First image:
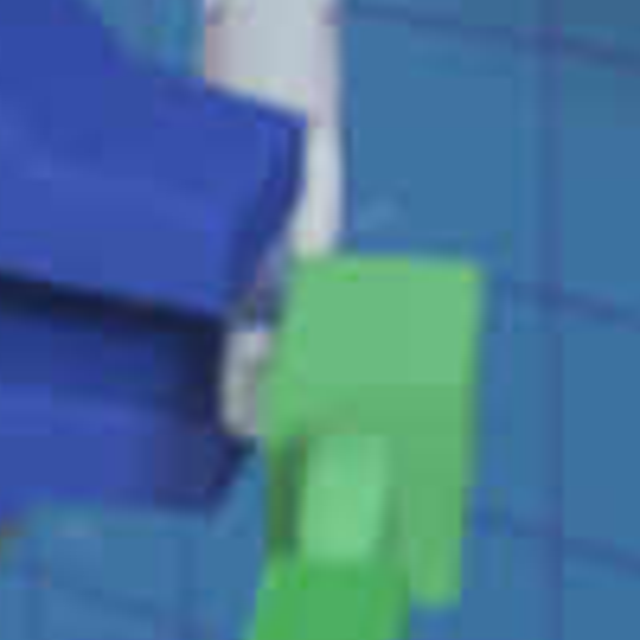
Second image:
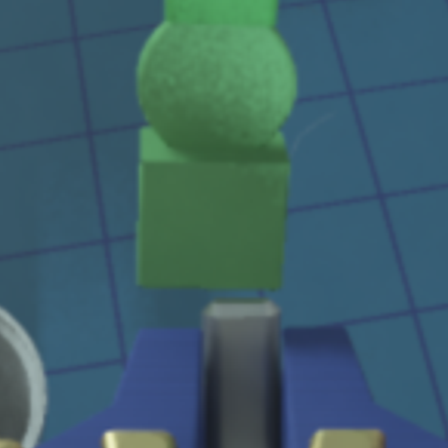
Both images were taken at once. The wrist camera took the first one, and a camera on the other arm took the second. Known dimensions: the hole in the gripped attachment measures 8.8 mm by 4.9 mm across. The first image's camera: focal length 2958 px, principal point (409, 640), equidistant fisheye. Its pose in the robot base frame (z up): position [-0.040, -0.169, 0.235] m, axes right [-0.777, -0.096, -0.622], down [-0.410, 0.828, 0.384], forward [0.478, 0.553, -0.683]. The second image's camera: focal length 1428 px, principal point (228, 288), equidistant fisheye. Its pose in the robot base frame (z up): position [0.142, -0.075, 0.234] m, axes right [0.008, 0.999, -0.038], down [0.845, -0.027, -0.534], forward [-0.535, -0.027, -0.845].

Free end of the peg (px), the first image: (259, 394)
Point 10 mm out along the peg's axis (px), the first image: (257, 477)

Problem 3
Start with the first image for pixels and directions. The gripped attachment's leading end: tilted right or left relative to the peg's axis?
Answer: Right

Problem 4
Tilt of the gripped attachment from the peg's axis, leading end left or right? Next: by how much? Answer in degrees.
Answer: Right, 7°
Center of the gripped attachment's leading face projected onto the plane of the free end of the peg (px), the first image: (386, 351)

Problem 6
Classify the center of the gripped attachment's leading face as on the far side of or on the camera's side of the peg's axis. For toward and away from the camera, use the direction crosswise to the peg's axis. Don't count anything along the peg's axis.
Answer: Camera's side

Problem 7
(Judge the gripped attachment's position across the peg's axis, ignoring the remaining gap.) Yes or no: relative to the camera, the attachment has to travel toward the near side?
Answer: No

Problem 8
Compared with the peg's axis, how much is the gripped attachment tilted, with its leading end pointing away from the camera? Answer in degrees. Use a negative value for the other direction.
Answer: -3
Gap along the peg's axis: 1.2 mm
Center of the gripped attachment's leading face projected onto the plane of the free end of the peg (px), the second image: (207, 279)
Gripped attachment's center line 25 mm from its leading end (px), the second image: (218, 49)
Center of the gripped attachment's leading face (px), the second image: (207, 268)

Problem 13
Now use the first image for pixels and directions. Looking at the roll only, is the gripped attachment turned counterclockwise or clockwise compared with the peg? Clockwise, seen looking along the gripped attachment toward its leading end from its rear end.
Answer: Counterclockwise
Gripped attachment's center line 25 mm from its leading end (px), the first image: (342, 603)
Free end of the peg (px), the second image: (241, 300)
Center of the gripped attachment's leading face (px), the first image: (386, 360)
